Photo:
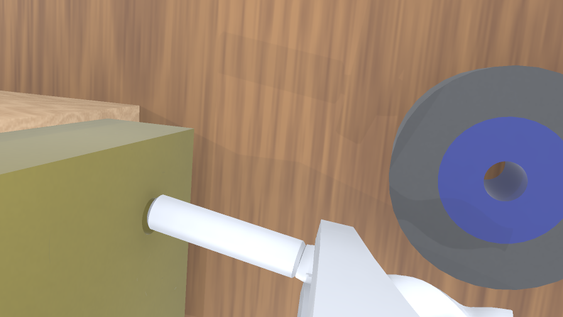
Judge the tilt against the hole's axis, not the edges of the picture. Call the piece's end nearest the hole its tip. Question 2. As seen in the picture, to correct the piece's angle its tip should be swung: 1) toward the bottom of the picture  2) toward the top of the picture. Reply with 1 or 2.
1
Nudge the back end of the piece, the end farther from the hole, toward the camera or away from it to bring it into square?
Toward the camera
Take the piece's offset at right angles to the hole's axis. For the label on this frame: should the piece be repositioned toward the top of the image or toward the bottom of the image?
Bottom
